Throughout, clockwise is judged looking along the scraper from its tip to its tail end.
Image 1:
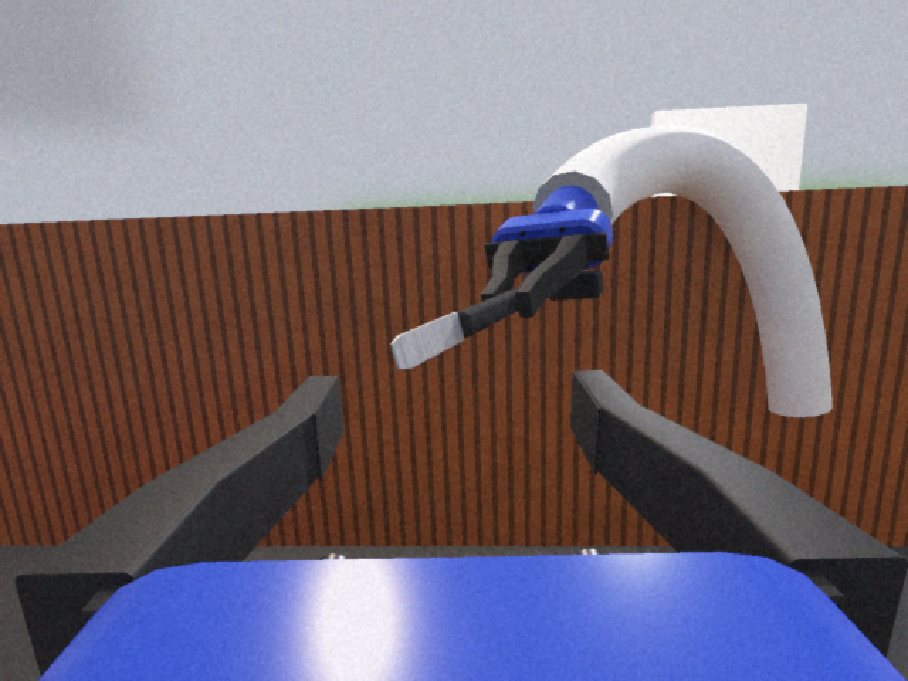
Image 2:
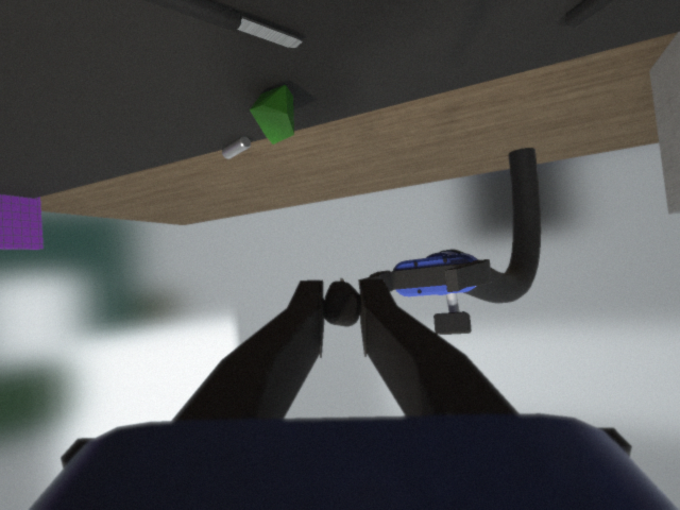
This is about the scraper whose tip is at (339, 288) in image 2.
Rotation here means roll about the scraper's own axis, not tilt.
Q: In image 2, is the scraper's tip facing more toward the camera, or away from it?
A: away

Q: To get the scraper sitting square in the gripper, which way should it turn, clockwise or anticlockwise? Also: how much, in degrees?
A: 10 deg clockwise
